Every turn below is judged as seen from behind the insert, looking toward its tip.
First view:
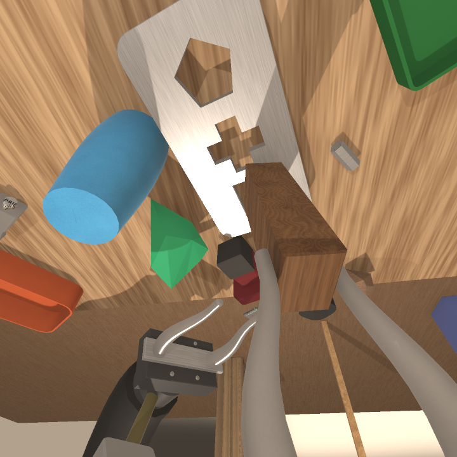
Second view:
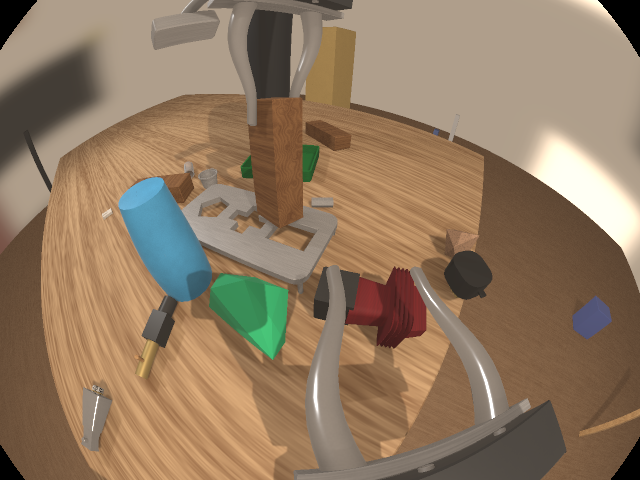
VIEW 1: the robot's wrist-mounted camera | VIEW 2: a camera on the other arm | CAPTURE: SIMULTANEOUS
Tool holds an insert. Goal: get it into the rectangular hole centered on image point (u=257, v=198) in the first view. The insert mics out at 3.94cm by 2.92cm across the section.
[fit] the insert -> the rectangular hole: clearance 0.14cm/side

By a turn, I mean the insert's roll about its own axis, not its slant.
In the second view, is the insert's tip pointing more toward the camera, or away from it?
away
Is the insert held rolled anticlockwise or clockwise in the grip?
anticlockwise
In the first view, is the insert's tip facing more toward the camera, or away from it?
away
